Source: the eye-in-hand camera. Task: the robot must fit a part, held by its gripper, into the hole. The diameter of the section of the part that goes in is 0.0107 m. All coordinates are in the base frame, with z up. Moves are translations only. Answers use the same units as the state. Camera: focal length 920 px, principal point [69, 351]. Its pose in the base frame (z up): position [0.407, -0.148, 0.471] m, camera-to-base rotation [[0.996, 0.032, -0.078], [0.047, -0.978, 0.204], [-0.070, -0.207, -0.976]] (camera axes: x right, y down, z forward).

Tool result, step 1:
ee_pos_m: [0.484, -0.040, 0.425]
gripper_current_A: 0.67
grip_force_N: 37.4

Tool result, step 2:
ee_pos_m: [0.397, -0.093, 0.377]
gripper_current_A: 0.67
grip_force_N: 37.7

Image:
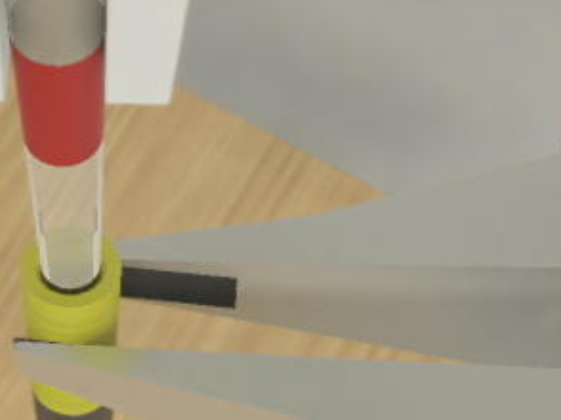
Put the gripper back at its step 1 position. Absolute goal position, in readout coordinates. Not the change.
[0.484, -0.040, 0.425]

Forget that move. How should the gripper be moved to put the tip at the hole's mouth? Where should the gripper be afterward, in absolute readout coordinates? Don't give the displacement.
[0.397, -0.092, 0.373]

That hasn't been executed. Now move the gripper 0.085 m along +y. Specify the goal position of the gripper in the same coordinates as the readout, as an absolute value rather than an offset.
[0.397, -0.008, 0.377]
